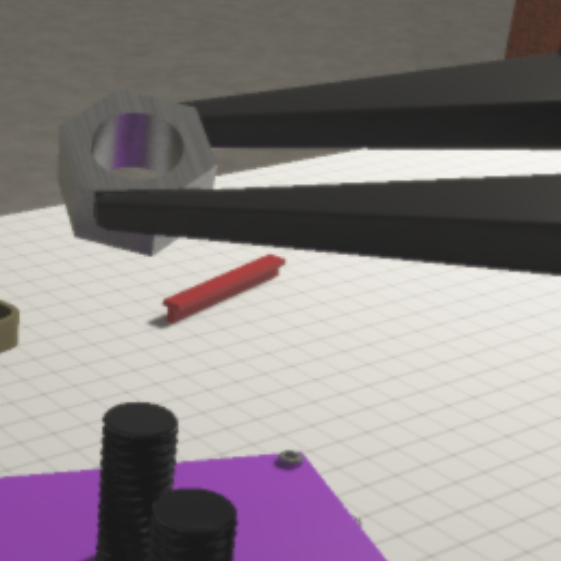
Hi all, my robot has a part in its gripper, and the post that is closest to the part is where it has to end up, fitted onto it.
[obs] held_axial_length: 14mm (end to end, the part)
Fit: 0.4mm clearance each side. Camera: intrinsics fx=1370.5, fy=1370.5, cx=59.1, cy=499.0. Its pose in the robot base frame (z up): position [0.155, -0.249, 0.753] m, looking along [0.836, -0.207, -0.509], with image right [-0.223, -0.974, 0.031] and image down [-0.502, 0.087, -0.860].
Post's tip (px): (141, 417)
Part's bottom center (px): (132, 199)
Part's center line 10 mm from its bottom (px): (136, 160)
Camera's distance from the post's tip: 28.1 cm
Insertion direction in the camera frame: [-0.03, 0.86, 0.51]
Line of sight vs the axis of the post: 63.0°
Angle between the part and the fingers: 91.5°
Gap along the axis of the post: 45.4 mm
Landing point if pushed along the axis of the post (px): (119, 415)
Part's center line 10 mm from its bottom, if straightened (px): (135, 146)

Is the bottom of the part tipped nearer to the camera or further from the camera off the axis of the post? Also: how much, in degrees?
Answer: Further, 27.8°

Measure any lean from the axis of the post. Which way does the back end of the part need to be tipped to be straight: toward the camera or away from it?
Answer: The back end needs to be tipped away from the camera.

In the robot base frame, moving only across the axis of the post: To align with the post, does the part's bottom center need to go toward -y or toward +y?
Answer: -y

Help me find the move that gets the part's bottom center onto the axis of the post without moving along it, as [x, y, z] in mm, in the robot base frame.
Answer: [-1.8, -4.1, 0.0]

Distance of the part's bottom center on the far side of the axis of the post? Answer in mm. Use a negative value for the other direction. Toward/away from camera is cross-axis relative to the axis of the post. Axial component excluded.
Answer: 0.5

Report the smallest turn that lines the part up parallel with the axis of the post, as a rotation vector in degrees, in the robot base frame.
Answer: [7, 27, 0]

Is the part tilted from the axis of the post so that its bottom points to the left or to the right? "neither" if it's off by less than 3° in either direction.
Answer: neither
